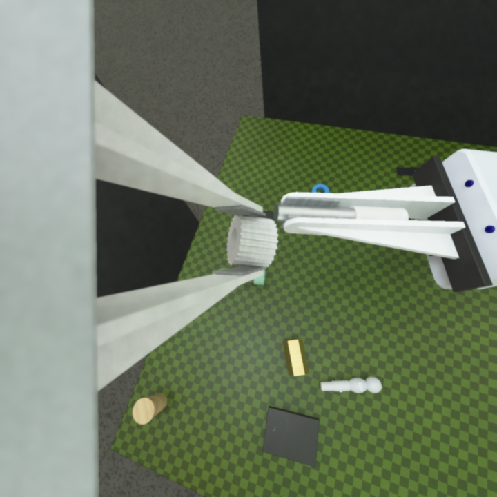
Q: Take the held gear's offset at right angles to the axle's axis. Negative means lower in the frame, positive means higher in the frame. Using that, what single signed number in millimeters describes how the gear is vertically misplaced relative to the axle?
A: -20.0 mm
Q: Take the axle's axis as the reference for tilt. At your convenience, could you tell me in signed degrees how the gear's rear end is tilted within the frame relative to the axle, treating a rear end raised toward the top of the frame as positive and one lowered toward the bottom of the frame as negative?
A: +6°
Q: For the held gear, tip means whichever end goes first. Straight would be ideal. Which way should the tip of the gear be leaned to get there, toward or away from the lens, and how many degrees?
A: Toward the lens, 9°
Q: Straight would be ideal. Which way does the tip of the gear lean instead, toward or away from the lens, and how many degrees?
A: Away from the lens, 9°
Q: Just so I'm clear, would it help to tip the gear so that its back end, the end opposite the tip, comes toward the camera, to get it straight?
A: No
